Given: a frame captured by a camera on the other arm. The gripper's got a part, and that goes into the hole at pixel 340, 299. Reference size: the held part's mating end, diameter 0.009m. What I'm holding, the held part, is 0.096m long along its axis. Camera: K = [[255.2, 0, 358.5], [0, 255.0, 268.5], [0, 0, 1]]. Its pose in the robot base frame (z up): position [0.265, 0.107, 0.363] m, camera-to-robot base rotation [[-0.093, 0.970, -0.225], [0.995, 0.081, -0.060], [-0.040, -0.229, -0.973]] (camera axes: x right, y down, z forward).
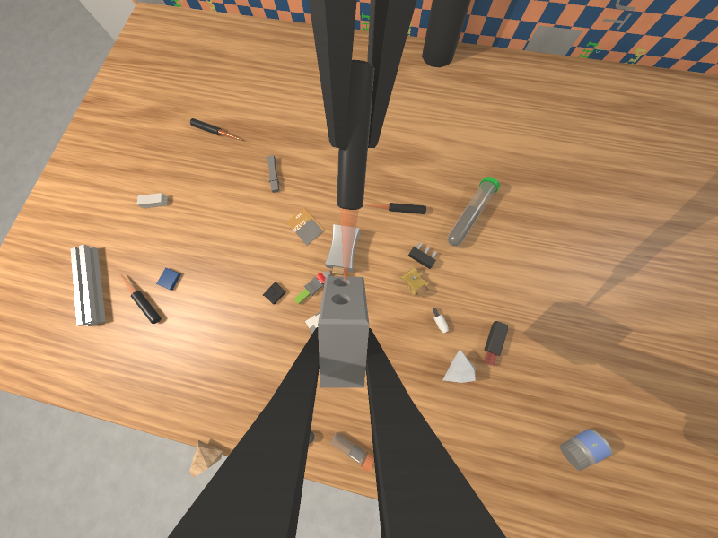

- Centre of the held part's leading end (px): (345, 280)
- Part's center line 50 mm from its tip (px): (351, 187)
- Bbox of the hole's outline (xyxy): [331, 293, 350, 304]
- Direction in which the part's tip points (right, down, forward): [-0.08, 0.89, 0.45]
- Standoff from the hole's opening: 4.2 mm
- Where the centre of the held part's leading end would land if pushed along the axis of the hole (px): (345, 286)
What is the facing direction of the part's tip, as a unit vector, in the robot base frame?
[0.77, -0.03, -0.64]
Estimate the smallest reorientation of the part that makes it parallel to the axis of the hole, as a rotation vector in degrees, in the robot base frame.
[1, 0, 1]
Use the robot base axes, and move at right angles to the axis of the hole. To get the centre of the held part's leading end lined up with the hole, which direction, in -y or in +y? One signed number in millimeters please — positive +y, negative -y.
-0.6
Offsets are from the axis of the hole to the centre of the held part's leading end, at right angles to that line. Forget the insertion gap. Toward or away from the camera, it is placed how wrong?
Too far away from the camera
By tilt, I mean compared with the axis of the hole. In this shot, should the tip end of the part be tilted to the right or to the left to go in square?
It should be tilted to the right.
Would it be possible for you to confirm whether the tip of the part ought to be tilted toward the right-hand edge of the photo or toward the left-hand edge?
It ought to be tilted toward the right-hand edge.
